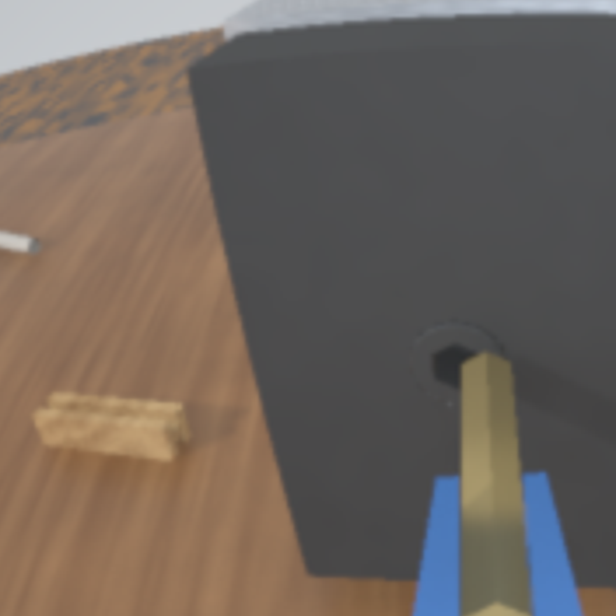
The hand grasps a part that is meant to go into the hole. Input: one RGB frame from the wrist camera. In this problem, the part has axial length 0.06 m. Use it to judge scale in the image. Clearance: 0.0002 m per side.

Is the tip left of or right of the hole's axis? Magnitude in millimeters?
right, 4.7 mm

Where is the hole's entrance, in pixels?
(457, 367)

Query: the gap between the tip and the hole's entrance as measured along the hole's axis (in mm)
2.0 mm

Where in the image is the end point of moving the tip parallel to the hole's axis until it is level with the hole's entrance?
(488, 366)

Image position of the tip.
(486, 373)

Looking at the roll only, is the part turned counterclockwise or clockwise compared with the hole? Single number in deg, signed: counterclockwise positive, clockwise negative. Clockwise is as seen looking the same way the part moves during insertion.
-1

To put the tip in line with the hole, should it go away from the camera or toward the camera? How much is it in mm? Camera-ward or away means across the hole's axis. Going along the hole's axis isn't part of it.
away, 1.3 mm

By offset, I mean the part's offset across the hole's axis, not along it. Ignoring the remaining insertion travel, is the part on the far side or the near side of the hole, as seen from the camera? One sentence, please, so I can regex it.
It is on the near side.

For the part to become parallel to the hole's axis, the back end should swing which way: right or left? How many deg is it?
left, 7°

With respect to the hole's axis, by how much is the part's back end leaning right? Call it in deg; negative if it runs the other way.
7

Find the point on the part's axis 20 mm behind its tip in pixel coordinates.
(490, 453)

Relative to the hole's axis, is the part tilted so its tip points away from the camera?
yes

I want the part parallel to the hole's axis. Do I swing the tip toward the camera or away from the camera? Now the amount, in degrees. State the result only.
toward, 3°

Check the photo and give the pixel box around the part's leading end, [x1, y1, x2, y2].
[465, 354, 507, 392]
